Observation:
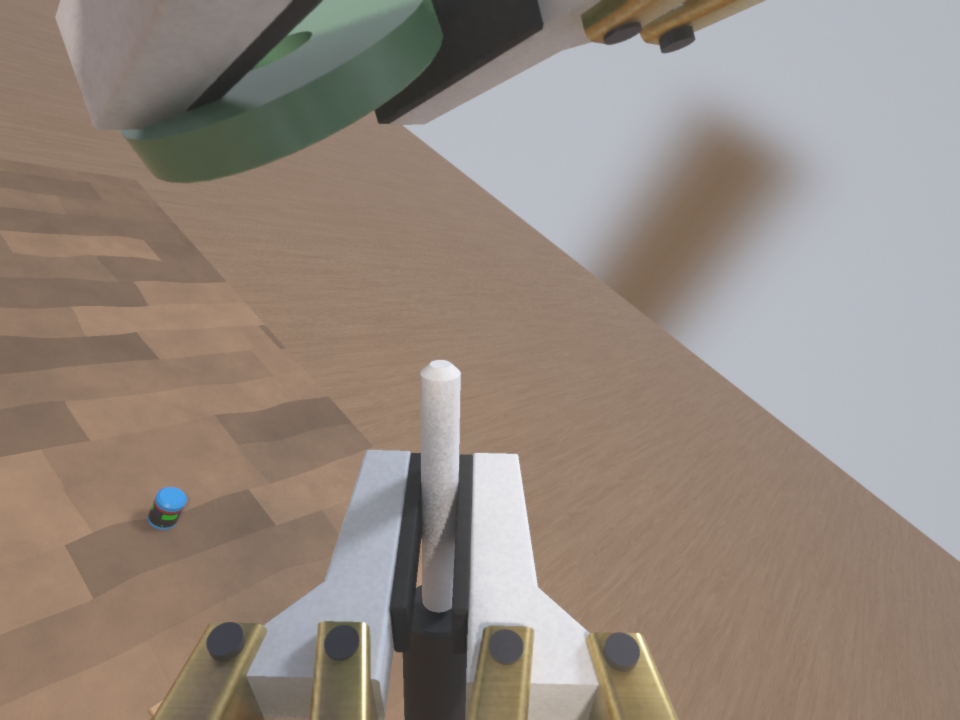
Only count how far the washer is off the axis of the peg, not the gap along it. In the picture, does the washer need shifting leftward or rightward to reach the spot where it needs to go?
It needs shifting rightward.

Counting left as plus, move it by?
-18.7 mm

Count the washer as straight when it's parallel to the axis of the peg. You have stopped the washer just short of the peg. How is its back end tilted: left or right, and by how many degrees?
Left, 23°

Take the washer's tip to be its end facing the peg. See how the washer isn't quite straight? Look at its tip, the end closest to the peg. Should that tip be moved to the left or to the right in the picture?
Left

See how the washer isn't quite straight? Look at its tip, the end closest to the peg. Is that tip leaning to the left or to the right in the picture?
Right

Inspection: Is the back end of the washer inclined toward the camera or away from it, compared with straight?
The back end is inclined 18° toward the camera.

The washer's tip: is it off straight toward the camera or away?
Away, by 18°.

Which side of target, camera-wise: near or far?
Near.

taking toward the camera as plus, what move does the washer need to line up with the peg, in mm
-2.8 mm
